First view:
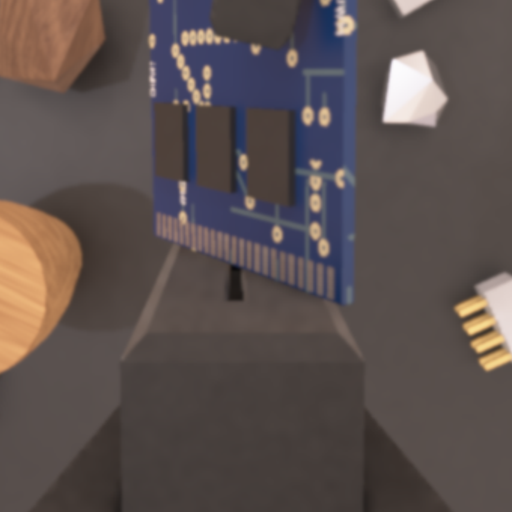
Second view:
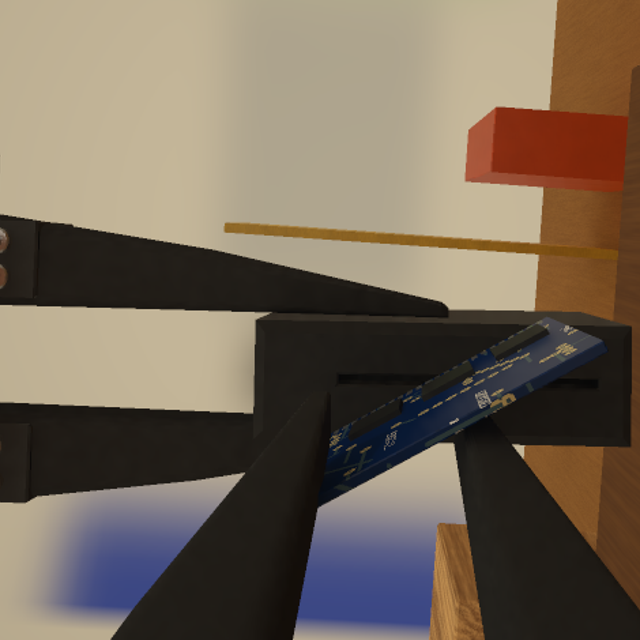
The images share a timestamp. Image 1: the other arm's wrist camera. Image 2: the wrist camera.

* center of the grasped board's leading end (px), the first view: [236, 264]
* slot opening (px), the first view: [235, 262]
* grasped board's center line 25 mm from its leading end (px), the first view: [234, 77]
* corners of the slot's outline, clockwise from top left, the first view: [230, 236], [241, 236], [244, 300], [227, 300]
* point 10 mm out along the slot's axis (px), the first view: [235, 192]
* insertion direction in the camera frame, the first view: [0.00, 0.99, 0.10]
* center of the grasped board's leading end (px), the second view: [434, 382]
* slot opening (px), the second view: [468, 382]
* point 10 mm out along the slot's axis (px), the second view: [473, 390]
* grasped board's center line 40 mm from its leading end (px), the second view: [437, 423]
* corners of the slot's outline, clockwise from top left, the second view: [339, 374], [597, 379], [597, 389], [339, 384]
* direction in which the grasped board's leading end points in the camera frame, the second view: [0.05, 0.04, 1.00]
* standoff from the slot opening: 1 mm
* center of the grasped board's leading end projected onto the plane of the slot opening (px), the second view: [433, 381]
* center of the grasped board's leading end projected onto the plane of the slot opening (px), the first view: [236, 270]
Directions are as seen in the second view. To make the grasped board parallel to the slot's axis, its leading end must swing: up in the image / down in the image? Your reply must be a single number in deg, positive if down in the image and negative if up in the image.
-0.4
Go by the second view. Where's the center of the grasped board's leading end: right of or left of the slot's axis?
left
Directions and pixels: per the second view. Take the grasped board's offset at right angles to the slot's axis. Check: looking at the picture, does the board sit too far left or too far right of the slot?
Too far left
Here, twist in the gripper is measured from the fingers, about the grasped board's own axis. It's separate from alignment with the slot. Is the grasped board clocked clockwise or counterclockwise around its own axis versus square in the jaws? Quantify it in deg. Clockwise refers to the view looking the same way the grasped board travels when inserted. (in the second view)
counterclockwise, 29.5°
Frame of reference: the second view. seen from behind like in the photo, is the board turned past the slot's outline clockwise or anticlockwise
anticlockwise
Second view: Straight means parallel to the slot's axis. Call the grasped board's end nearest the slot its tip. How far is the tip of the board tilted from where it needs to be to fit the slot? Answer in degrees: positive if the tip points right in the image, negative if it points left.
+2.1°
